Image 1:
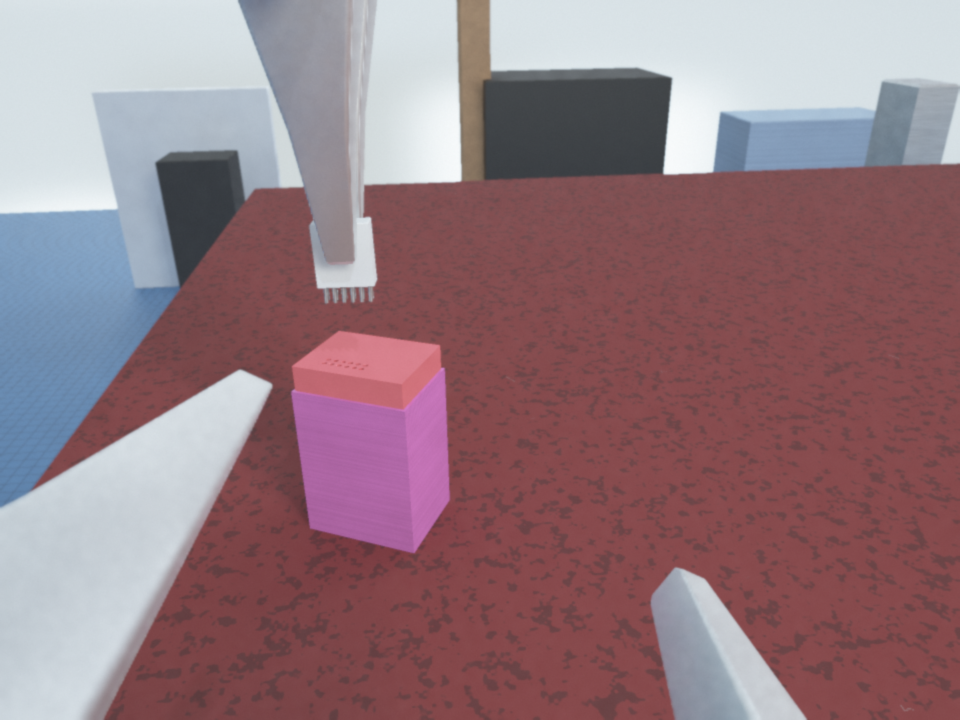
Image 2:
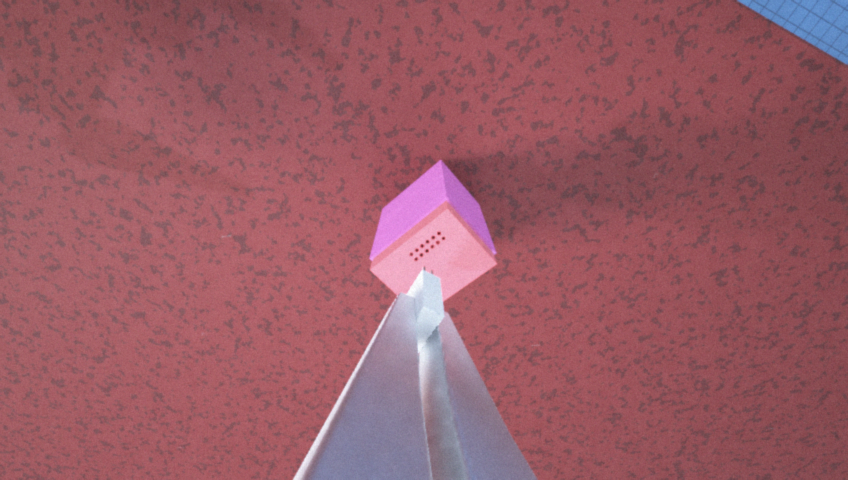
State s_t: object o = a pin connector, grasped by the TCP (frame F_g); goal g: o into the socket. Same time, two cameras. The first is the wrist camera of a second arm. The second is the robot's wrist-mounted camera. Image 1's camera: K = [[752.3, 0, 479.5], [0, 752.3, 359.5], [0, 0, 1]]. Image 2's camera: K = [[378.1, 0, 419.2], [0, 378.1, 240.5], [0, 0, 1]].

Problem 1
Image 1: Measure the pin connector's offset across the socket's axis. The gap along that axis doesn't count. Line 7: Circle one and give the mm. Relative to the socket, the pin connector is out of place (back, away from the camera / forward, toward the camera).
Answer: Forward, toward the camera, 3 mm
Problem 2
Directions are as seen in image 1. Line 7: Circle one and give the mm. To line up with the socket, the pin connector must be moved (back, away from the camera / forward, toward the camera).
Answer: Back, away from the camera, 3 mm
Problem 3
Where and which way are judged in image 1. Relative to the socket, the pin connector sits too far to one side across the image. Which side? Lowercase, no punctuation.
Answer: right
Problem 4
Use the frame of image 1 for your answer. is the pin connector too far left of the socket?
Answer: no
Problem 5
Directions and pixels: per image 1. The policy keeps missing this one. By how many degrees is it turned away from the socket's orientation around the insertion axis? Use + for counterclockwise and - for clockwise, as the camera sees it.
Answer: 20°
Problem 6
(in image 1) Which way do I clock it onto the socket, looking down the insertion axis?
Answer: Clockwise
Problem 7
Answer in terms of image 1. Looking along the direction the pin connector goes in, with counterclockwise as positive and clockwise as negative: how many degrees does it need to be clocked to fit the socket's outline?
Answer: -20°
